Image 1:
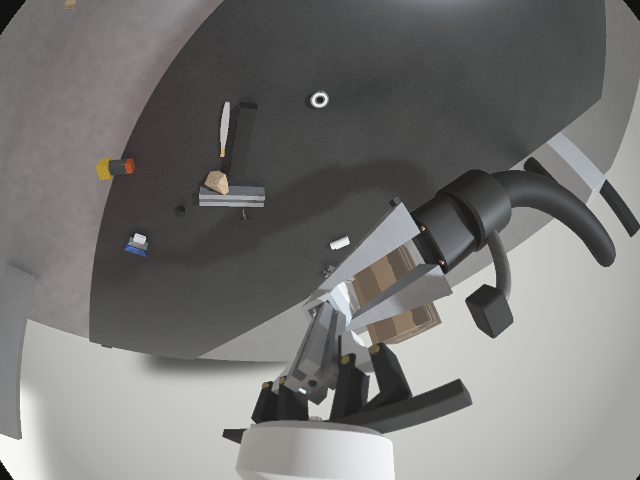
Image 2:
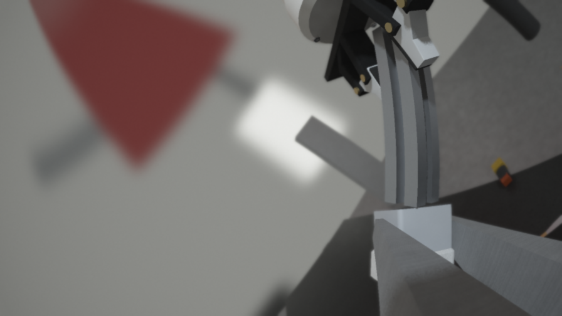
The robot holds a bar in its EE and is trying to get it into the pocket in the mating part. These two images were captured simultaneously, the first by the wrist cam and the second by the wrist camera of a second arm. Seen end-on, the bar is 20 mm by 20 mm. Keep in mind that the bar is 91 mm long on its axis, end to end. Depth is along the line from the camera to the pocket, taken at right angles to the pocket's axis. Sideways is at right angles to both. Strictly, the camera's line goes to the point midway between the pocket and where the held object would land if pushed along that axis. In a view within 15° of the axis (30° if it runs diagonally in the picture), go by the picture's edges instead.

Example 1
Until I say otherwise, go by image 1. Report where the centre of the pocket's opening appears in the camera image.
(324, 316)
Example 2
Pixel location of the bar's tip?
(328, 317)
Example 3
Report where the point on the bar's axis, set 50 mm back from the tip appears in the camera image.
(321, 345)
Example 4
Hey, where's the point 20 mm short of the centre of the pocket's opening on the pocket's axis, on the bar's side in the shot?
(316, 327)
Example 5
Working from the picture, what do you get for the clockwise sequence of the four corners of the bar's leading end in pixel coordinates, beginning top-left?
(325, 301), (346, 315), (331, 333), (311, 319)
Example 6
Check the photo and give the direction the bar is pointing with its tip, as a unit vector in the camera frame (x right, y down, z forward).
[0.10, -0.07, 0.99]
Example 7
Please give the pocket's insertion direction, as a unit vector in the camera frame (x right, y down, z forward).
[0.30, -0.17, 0.94]
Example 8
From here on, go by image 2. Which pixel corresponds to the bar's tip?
(412, 201)
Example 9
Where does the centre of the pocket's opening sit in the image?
(411, 208)
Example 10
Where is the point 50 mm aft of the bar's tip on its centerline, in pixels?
(408, 99)
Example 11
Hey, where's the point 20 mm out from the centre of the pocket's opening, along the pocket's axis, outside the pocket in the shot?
(408, 169)
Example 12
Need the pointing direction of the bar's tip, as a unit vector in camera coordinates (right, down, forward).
[0.02, 1.00, -0.01]
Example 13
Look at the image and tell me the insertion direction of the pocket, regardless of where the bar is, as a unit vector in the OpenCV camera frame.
[-0.01, 0.97, -0.25]
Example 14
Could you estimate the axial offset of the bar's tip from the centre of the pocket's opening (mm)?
3 mm
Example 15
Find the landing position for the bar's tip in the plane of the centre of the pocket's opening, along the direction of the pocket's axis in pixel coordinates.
(412, 208)
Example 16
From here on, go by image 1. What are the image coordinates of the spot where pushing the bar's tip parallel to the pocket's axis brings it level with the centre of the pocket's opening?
(329, 315)
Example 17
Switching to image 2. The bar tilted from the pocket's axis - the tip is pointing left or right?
Left
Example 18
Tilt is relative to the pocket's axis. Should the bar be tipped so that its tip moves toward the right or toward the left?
Its tip should move toward the right.
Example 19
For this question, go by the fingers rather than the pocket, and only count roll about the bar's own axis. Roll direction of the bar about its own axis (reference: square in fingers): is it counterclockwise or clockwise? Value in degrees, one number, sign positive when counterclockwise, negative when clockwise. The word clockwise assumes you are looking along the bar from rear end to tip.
21.8
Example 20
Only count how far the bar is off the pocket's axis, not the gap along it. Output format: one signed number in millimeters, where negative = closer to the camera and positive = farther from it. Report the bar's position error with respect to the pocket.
-5
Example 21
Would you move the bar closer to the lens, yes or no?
No
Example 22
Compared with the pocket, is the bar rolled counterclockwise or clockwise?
Counterclockwise
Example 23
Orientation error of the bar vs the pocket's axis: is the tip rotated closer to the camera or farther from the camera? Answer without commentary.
Farther
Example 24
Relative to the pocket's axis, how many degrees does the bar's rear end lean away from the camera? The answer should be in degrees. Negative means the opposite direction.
-12.2
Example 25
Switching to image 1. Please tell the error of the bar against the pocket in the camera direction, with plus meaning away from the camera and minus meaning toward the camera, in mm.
-3 mm
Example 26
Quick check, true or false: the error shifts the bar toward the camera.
True
